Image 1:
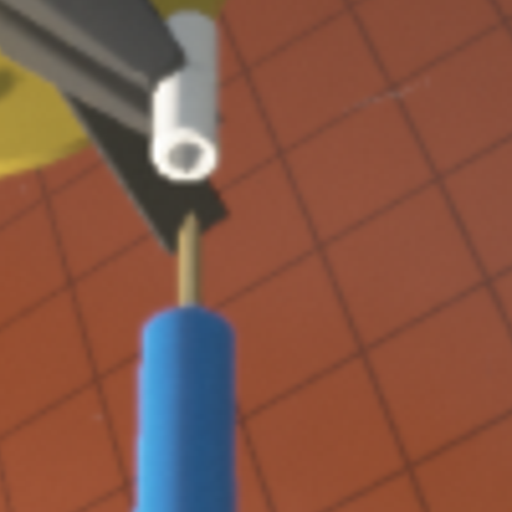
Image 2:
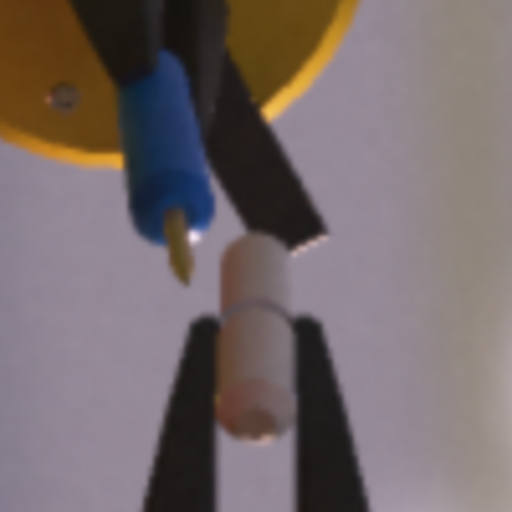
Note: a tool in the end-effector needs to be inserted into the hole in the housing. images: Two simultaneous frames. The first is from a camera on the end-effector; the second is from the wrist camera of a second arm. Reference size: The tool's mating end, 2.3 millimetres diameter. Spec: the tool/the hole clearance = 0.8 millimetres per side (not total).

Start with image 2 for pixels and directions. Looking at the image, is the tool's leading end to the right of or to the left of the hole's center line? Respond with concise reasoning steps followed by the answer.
Tip at (186, 285), hole at (255, 261)
Gap along the axis ≈ 0.2 mm
Pushed straight in, it lands at (186, 286)
Its miss has a component of 68.9 px to the left
Scale that way ≈ 11.05 px/mm
Offset = 68.9 / 11.05 = 6.2 mm
=> left
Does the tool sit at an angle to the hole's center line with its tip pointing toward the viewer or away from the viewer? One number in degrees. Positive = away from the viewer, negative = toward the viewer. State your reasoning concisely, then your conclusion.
Tip at (186, 285)
50 mm back along its center line: (150, 85)
If it were straight, that would be at (202, 59)
The difference has a component of 25.6 px away from the viewer
At about 7.61 px/mm, that's 25.6 / 7.61 = 3.4 mm
Its back end leans asin(3.4 / 50) = 4° that way, so its tip points toward the viewer
=> -4
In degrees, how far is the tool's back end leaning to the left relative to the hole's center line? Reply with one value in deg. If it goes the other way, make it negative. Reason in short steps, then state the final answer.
Tip at (186, 285)
50 mm back along its center line: (150, 85)
If it were straight, that would be at (202, 59)
The difference has a component of 51.6 px to the left
At about 8.39 px/mm, that's 51.6 / 8.39 = 6.2 mm
Its back end leans asin(6.2 / 50) = 7° that way, so its tip points to the right
=> +7
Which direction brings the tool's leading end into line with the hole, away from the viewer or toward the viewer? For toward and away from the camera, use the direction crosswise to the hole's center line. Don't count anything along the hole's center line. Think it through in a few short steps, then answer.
Image 2: tip at (186, 285), hole at (255, 261)
Image 1: tip at (191, 213), hole at (186, 157)
Let g be the gap along the axis, d the offset away from image 2's camera, and s the offset to the right in image 2
s ≈ -6.2 mm
In image 2 it looks -2.2 mm out along the axis: 0.52 g - 0.85 d - 0.04 s = -2.2
In image 1 it looks 5.6 mm out along the axis: 0.59 g + 0.4 d - 0.7 s = 5.6
Solving: g = 0.1 mm, d = 3.0 mm
=> toward
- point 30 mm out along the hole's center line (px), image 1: (182, 370)
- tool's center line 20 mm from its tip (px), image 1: (189, 369)
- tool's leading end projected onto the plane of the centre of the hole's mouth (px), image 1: (191, 212)
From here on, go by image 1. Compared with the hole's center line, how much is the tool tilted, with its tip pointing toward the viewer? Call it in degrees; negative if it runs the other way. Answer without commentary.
+8
